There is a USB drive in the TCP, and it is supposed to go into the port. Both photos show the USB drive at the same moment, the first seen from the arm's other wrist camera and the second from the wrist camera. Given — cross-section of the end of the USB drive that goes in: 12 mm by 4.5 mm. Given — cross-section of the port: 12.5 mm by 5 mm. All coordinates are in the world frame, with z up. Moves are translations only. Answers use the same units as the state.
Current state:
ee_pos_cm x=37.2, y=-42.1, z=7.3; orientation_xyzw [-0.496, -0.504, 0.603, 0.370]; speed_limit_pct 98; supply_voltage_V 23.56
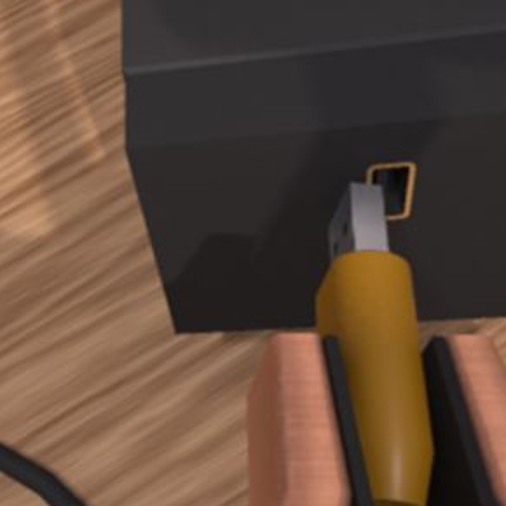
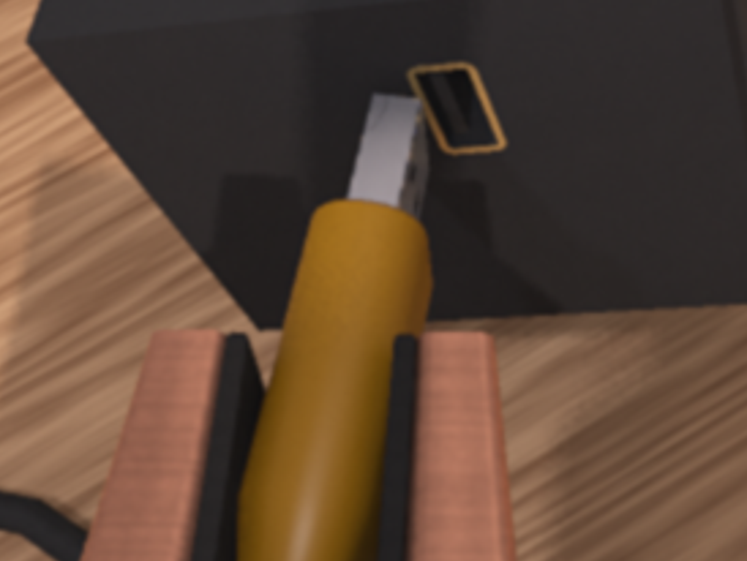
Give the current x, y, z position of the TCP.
x=37.2, y=-42.1, z=7.3
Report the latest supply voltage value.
23.56 V
